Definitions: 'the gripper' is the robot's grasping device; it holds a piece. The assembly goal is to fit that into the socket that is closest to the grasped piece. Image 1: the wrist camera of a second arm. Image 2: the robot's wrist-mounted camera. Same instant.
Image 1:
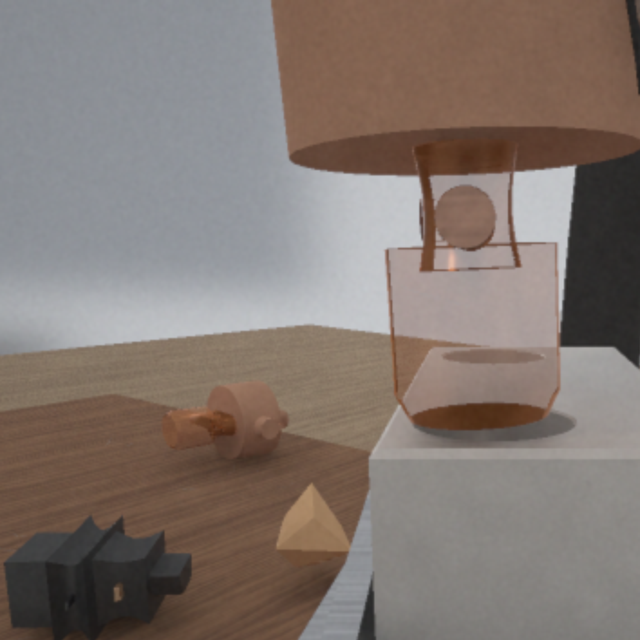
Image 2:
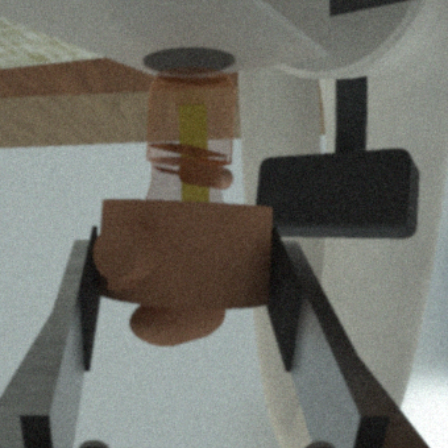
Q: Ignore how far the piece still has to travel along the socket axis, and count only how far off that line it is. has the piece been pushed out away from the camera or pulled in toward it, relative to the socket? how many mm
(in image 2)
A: pushed out away from the camera, 6.4 mm
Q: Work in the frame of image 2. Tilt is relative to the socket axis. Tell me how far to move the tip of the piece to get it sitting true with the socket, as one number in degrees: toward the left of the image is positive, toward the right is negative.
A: 3°
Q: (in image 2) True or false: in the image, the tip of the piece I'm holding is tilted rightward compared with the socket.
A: True
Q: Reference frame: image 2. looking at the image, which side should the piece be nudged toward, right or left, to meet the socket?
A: left
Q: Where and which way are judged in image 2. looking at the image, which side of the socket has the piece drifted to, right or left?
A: right
